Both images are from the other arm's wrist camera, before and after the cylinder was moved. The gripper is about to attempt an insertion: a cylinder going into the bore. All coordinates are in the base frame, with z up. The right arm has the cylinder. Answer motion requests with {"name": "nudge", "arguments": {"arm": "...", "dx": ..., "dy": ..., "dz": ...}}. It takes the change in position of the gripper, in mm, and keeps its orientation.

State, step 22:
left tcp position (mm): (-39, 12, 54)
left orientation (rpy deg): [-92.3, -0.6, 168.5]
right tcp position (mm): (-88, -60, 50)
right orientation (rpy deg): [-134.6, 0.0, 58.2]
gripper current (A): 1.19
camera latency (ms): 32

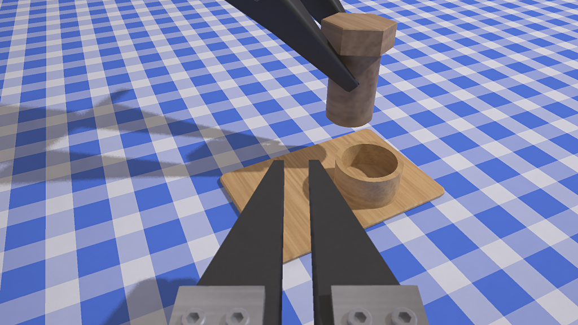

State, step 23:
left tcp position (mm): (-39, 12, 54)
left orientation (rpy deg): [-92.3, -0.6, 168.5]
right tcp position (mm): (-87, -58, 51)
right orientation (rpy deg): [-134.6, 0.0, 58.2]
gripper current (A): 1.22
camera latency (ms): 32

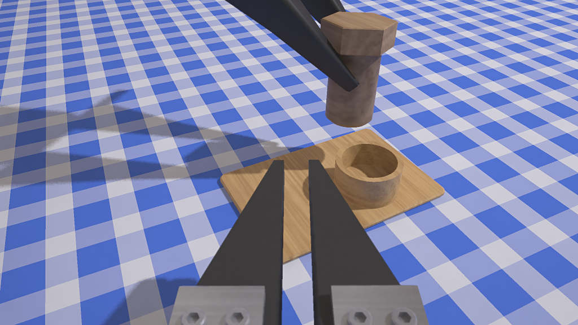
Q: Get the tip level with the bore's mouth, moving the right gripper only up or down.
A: {"name": "nudge", "arguments": {"arm": "right", "dx": 0, "dy": 0, "dz": -7}}
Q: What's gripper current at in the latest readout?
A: 1.22 A
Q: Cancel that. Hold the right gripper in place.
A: {"name": "nudge", "arguments": {"arm": "right", "dx": 0, "dy": 0, "dz": 0}}
